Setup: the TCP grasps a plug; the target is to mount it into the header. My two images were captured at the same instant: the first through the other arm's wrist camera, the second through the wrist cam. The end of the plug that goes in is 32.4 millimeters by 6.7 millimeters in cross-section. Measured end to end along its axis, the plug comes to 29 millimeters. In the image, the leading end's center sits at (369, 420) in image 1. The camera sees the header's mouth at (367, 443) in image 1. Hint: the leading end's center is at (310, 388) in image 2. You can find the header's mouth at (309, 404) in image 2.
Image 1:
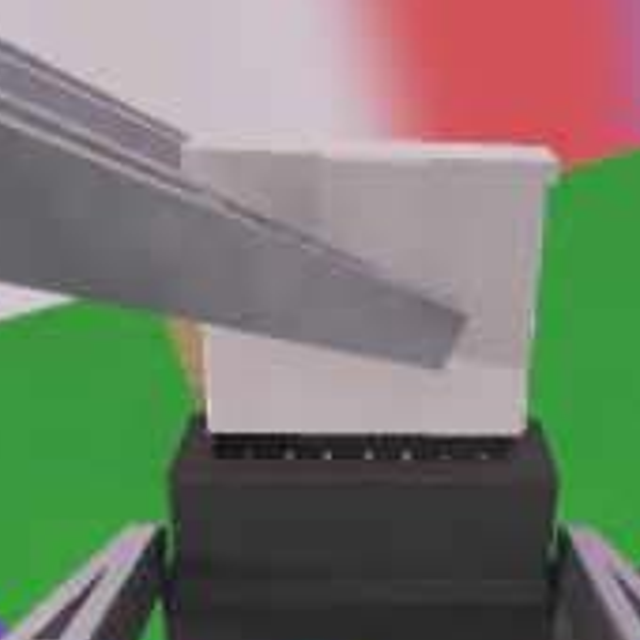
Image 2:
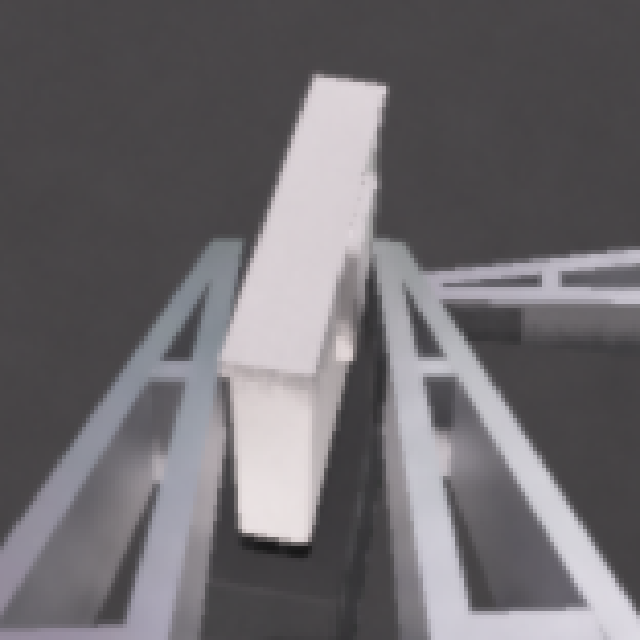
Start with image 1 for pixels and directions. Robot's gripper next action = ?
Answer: It's lined up and straight, so guide it straight in.
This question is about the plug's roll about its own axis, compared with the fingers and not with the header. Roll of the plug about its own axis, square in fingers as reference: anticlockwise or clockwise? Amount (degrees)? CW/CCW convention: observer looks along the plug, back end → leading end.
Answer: 11° clockwise
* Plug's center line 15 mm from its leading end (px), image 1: (371, 287)
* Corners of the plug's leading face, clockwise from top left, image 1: (218, 404), (515, 407), (524, 437), (207, 434)
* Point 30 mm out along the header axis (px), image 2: (314, 215)
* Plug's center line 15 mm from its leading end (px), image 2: (312, 301)
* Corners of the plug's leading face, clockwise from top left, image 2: (311, 266), (367, 275), (308, 545), (238, 532)
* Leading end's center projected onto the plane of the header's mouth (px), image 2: (309, 403)
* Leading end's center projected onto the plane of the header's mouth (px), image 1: (368, 443)
